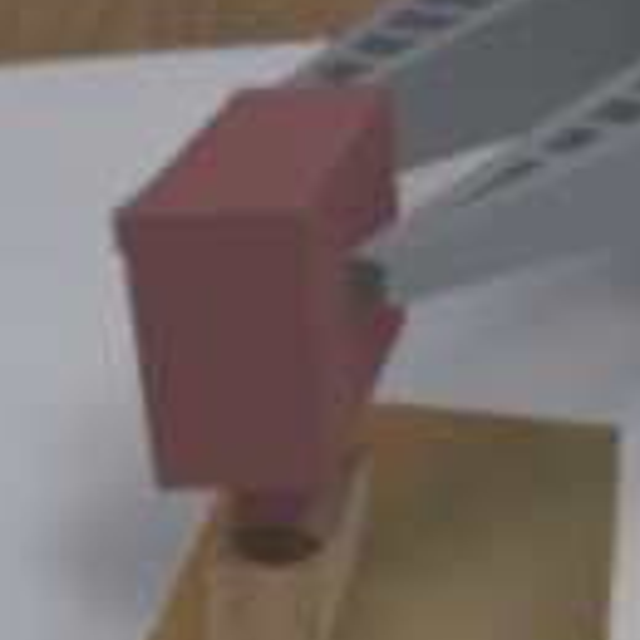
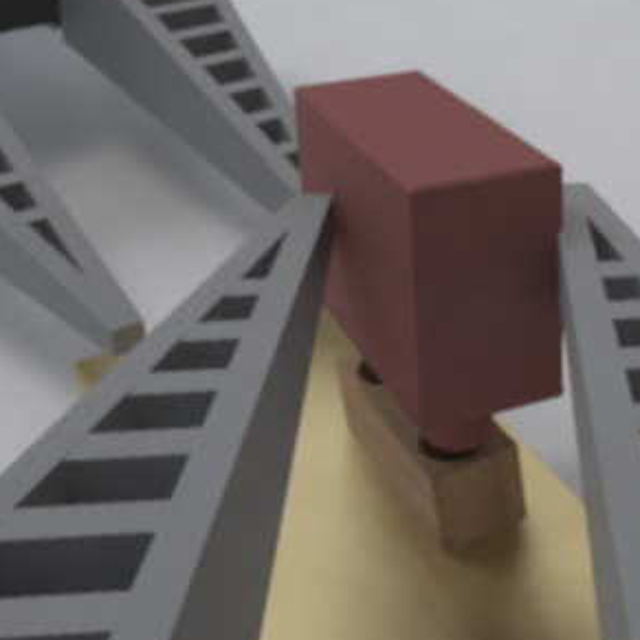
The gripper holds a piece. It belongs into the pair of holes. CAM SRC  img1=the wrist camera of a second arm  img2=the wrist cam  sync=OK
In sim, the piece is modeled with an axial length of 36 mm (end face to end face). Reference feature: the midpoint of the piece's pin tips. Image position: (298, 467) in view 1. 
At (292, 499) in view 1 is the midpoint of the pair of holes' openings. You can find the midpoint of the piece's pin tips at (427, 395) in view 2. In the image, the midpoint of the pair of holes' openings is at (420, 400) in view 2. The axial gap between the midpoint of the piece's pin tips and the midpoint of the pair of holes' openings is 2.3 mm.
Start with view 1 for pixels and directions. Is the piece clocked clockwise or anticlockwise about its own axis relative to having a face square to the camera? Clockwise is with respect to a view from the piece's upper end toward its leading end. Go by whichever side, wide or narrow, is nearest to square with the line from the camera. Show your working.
Across its leading end, its midline runs from (261, 466) to (336, 468)
Square to the camera, that would run from (260, 471) to (336, 463)
So it's rolled about 16° clockwise
=> clockwise

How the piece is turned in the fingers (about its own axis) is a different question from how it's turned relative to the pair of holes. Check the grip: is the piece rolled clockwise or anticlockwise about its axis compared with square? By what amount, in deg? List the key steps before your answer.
Across its leading end, its midline runs from (261, 466) to (336, 468)
Square in the fingers, that would run from (267, 459) to (329, 475)
So it's rolled about 24° anticlockwise
=> 24° anticlockwise

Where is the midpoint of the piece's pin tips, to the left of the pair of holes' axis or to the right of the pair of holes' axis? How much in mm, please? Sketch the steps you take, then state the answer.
Leading end at (298, 467), pair of holes at (292, 499)
Gap along the axis ≈ 2.3 mm
Pushed straight in, it lands at (297, 487)
Its miss has a component of 4.8 px to the right
Scale that way ≈ 9.48 px/mm
Offset = 4.8 / 9.48 = 0.5 mm
=> 0.5 mm right

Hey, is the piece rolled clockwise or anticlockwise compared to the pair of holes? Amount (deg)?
3° clockwise

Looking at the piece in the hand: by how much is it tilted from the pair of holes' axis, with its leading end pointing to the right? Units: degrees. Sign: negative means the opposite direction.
7

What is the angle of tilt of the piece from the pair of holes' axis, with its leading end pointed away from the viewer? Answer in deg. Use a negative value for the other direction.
1

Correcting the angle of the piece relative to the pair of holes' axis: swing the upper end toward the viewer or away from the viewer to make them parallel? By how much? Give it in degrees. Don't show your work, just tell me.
1° away

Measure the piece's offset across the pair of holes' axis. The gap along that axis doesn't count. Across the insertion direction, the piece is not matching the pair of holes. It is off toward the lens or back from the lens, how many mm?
Back from the lens, 2.9 mm.
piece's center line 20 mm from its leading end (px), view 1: (280, 291)
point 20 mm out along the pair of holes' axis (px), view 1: (298, 321)
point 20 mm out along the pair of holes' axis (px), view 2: (397, 262)
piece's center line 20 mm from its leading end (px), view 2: (421, 247)
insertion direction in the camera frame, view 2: [0.09, 0.91, 0.40]
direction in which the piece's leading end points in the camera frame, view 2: [0.01, 0.94, 0.33]
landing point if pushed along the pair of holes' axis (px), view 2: (430, 411)

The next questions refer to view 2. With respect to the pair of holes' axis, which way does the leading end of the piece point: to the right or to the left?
left

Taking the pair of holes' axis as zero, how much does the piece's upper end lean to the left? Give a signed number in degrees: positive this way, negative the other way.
-6
